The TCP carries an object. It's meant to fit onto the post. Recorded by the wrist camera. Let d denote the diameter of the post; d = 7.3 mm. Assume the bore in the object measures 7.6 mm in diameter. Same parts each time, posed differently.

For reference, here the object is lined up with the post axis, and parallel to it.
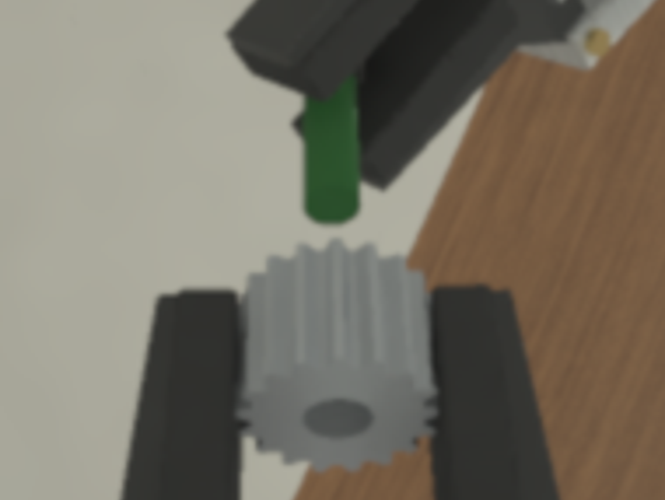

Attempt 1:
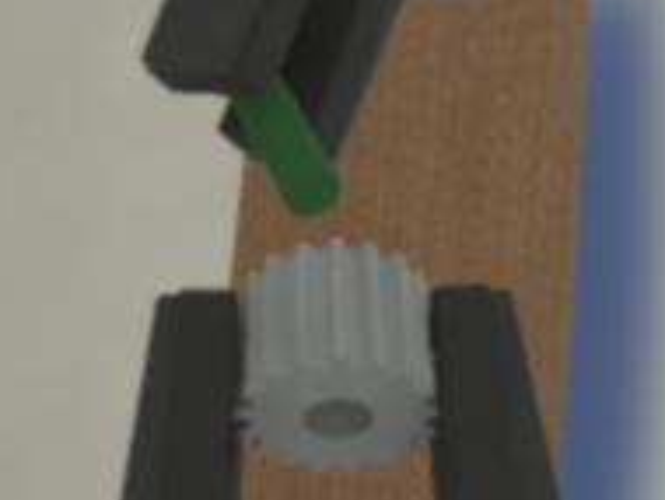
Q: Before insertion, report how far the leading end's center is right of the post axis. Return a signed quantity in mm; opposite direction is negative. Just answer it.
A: -4
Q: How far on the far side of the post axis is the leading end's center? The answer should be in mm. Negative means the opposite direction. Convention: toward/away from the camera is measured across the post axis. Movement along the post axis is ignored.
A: 2
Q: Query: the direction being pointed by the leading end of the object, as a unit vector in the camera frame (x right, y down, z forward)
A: [-0.01, -0.64, 0.77]
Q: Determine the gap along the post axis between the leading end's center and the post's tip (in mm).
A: 14

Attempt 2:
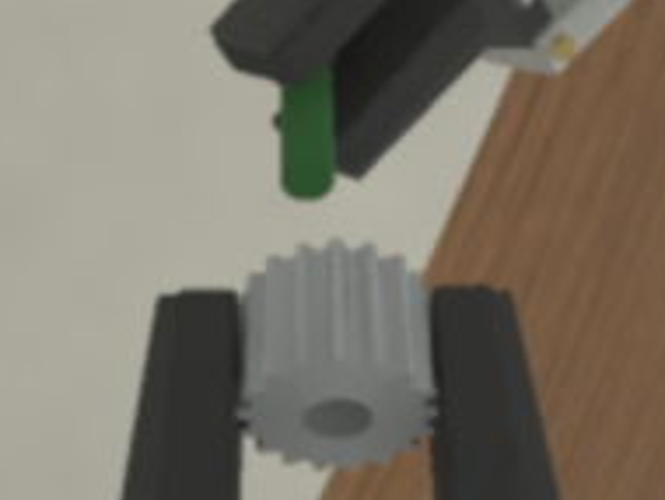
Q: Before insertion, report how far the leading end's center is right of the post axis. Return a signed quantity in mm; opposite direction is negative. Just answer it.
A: 3
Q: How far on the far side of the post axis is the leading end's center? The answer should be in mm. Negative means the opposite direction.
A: -1
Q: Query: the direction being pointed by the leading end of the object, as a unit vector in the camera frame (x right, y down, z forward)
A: [-0.01, -0.64, 0.77]
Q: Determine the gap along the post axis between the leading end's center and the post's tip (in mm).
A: 24

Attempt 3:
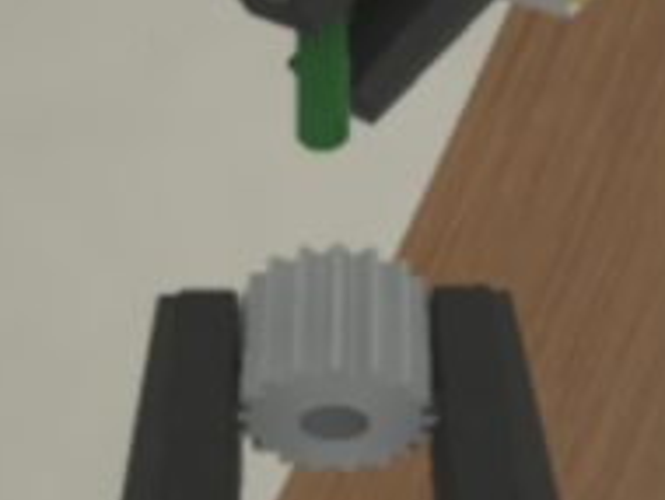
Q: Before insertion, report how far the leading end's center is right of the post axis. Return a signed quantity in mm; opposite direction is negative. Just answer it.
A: 1
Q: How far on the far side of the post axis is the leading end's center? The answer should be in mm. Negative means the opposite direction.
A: 0
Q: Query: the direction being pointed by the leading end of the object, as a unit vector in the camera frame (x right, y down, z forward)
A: [0.02, -0.68, 0.73]
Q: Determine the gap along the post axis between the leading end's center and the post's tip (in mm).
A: 29

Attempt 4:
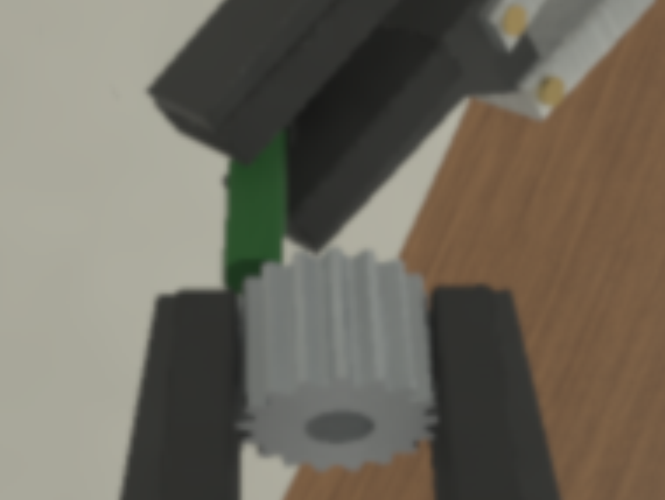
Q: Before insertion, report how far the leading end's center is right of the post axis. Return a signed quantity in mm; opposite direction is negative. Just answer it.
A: 9
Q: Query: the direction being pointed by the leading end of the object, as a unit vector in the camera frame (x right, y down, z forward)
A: [-0.04, -0.71, 0.70]
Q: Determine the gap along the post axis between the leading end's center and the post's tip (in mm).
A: 4

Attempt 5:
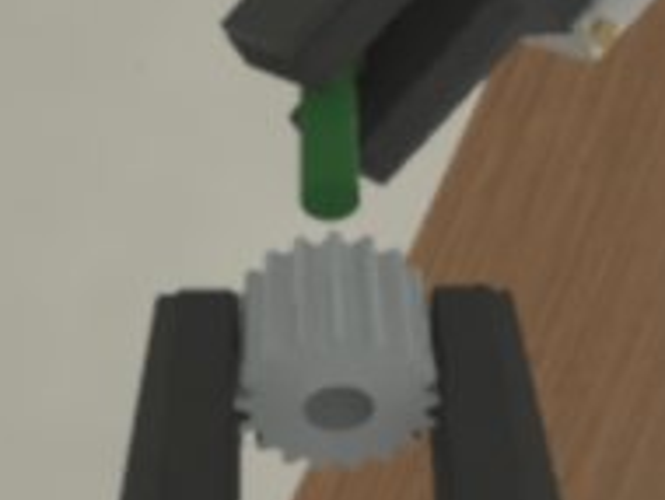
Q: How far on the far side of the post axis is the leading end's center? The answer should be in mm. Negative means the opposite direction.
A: 4
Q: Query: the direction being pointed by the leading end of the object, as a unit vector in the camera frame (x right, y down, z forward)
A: [-0.03, -0.56, 0.83]
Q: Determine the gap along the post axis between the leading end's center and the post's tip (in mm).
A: 12

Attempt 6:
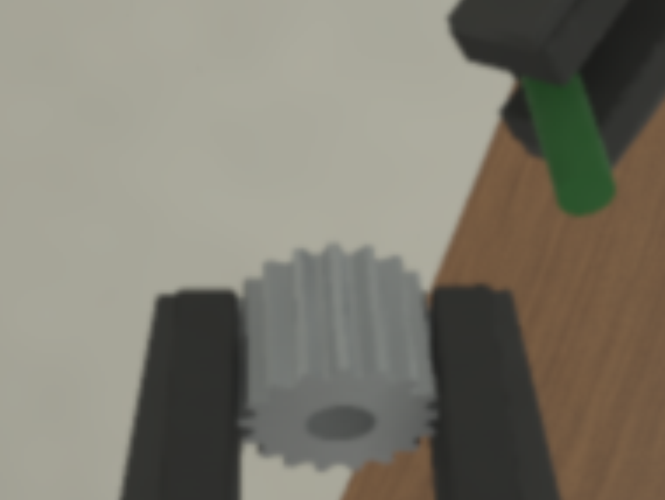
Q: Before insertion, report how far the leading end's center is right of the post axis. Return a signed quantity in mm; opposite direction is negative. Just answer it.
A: -32
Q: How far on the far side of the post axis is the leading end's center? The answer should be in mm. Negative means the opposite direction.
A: 1
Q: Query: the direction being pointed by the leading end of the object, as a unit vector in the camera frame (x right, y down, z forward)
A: [-0.05, -0.68, 0.73]
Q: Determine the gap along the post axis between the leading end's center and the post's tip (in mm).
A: 8

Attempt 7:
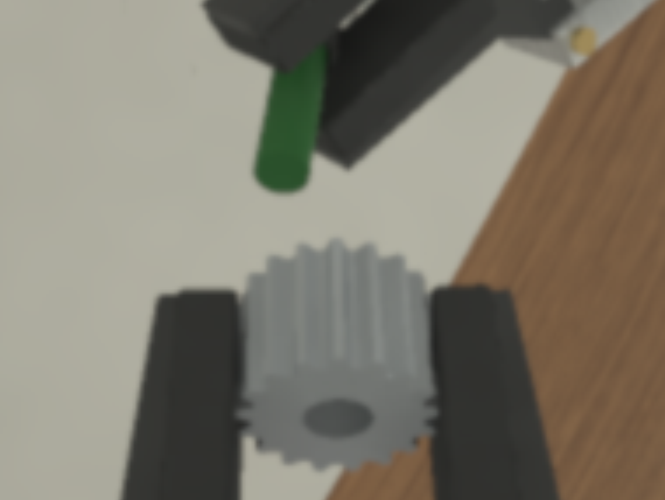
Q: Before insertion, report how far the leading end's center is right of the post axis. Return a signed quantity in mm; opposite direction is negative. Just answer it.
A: 8
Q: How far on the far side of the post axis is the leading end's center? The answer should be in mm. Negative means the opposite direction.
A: 1
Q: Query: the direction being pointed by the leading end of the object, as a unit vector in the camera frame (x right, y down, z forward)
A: [-0.01, -0.64, 0.77]
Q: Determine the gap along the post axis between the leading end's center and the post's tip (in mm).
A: 19
